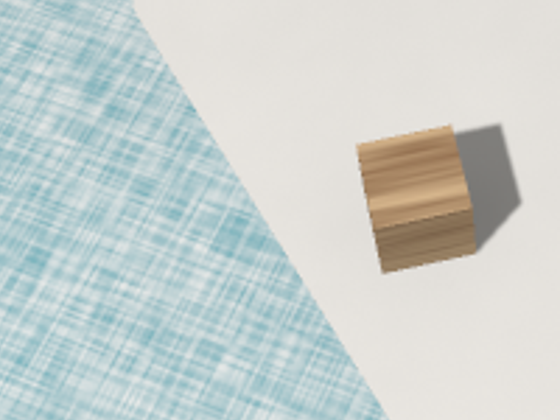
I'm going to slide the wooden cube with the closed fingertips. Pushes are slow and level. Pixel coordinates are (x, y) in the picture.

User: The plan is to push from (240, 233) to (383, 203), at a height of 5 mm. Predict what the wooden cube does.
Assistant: It slides, and turns clockwise by about 30° (seen from above).
